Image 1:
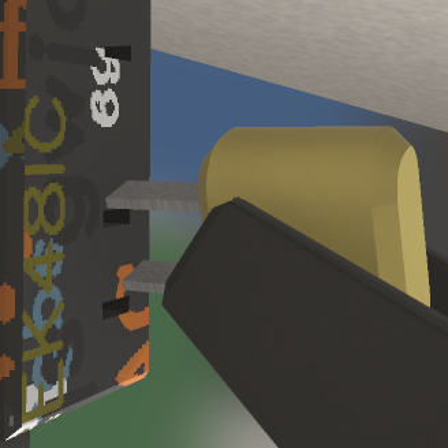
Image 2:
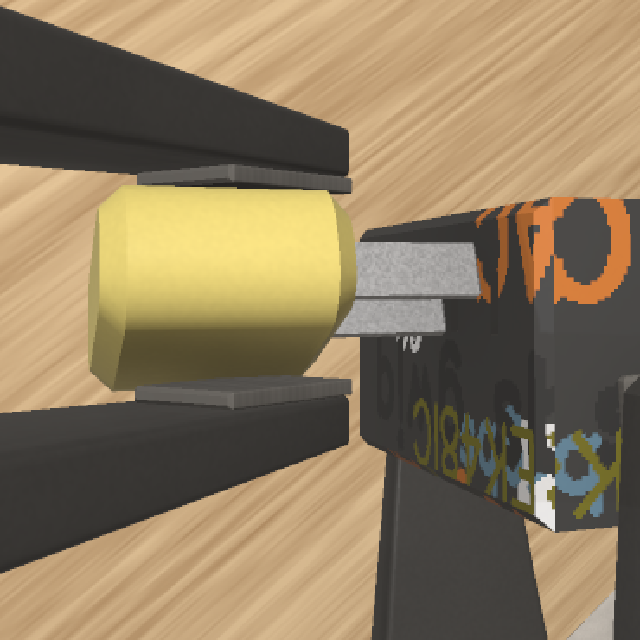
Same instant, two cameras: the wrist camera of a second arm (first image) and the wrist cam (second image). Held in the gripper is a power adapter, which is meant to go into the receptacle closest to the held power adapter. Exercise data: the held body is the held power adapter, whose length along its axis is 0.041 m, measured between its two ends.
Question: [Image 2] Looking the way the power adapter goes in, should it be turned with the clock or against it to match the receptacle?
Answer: With it
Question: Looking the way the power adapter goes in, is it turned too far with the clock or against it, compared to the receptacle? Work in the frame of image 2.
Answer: Against it
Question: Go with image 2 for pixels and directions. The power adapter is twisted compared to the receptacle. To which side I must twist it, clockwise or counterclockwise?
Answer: Clockwise
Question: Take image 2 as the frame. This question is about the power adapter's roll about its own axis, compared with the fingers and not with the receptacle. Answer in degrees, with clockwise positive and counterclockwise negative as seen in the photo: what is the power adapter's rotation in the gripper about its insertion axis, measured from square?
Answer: -21.1°
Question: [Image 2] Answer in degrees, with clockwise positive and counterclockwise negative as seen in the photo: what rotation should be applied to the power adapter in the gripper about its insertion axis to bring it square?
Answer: +21.1°
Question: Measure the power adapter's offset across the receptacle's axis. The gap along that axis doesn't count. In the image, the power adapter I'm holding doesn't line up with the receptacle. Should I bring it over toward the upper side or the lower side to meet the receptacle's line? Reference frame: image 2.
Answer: lower
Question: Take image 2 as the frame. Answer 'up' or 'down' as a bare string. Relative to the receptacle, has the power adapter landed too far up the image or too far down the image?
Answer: up
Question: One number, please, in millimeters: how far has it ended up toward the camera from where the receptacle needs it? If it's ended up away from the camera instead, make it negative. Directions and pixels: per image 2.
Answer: -3.8 mm
